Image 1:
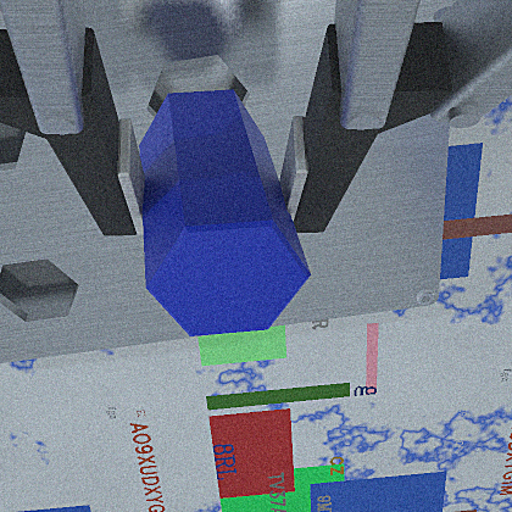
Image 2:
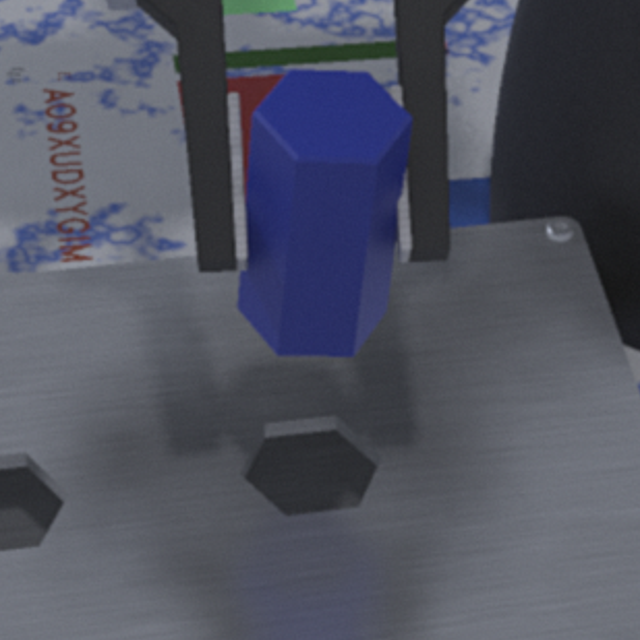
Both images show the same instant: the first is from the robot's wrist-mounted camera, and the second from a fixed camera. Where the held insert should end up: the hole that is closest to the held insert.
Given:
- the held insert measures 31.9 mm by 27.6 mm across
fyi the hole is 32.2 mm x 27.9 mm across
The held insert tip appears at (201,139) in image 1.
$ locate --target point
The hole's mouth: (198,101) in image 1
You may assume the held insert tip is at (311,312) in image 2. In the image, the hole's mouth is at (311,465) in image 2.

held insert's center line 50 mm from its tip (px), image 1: (225,264)
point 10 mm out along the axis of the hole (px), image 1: (199,116)
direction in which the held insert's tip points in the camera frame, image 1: [-0.11, -0.58, 0.81]
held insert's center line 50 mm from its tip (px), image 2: (330,135)
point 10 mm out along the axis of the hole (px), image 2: (312,434)
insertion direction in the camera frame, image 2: [-0.05, 0.67, 0.74]
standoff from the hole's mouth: 39 mm
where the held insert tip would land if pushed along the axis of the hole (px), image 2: (309,437)
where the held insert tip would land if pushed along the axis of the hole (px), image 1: (197,76)
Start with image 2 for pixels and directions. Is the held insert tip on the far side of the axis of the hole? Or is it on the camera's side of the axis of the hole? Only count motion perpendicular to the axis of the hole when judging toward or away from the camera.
far side
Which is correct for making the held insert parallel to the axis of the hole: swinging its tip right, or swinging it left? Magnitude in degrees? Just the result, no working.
right, 3.4 deg
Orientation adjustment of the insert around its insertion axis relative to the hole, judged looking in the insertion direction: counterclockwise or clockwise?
counterclockwise
